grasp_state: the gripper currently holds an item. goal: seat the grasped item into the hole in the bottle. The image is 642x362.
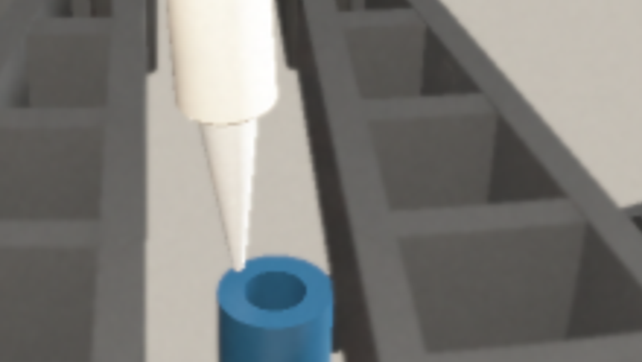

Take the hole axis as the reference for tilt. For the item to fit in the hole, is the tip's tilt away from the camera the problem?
No

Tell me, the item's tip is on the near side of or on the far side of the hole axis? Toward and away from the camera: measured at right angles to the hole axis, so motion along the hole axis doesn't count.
far side

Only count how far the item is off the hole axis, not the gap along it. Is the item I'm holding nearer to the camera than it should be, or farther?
It's farther than it should be.

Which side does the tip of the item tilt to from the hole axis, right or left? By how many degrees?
right, 3°

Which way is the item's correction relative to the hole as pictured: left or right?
Right

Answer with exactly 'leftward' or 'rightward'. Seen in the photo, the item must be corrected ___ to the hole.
rightward
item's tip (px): (238, 267)
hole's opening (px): (274, 290)
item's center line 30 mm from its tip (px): (222, 54)
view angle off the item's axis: 53°
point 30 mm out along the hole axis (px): (275, 81)
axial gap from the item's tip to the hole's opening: 1 mm
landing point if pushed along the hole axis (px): (238, 276)
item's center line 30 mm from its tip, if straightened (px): (235, 57)
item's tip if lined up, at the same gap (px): (274, 281)
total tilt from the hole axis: 3°
